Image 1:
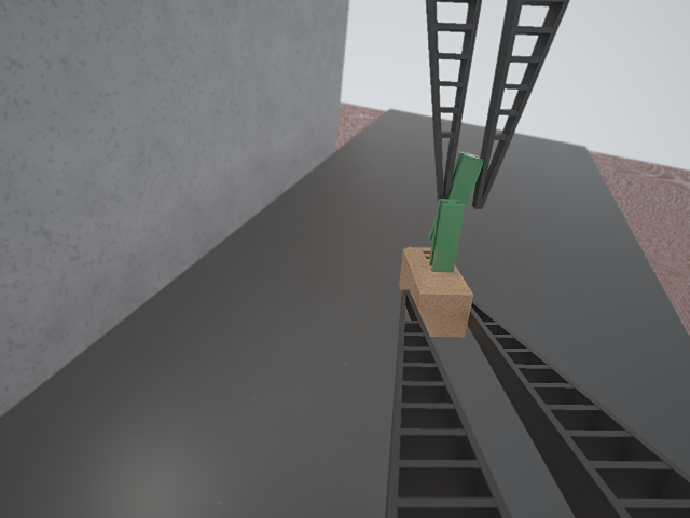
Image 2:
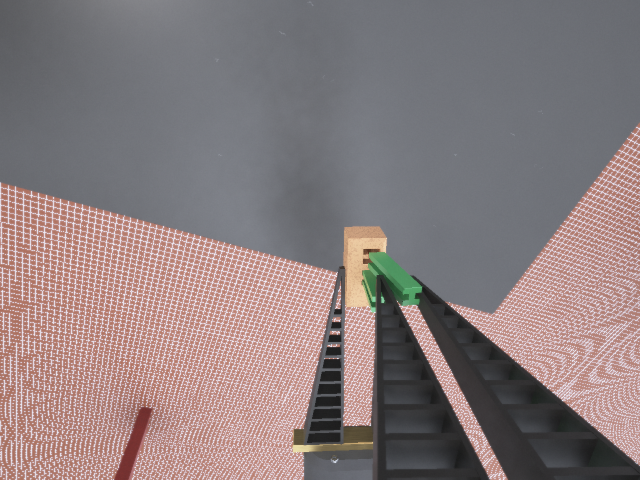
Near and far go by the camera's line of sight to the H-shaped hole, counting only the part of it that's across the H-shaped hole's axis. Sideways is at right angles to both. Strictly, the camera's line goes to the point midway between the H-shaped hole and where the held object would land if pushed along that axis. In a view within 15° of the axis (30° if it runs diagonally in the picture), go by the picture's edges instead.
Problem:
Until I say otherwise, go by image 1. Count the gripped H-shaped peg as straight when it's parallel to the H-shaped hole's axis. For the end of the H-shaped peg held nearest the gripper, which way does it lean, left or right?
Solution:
right
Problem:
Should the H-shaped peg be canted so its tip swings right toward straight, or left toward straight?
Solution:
Right
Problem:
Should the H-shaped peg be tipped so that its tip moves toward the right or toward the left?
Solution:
Its tip should move toward the right.
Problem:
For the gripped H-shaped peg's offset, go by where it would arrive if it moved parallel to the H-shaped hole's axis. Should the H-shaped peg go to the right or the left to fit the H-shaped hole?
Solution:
It should go to the left.
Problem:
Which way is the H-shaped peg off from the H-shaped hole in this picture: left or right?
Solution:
right
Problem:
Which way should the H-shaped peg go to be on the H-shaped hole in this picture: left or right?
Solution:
left
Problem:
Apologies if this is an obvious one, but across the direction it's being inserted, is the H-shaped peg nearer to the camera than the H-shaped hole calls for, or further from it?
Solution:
further
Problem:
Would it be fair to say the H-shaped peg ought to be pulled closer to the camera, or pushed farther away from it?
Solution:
pulled
